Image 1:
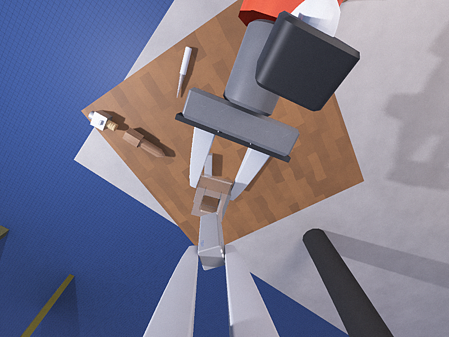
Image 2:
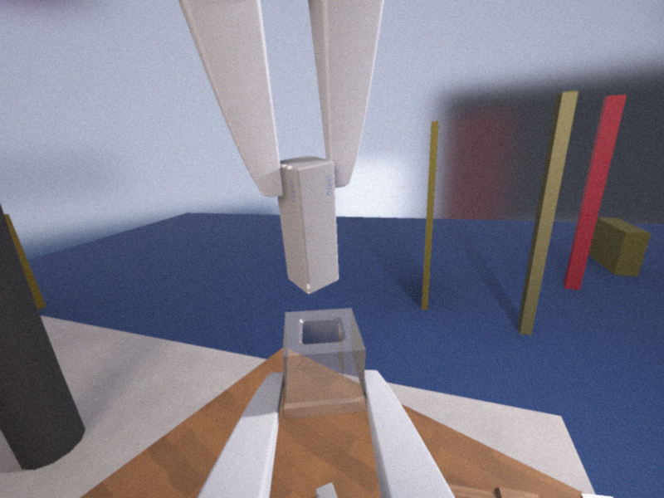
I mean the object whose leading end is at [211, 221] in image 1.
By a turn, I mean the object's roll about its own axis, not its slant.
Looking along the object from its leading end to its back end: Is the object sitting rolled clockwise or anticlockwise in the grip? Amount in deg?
16.2° clockwise
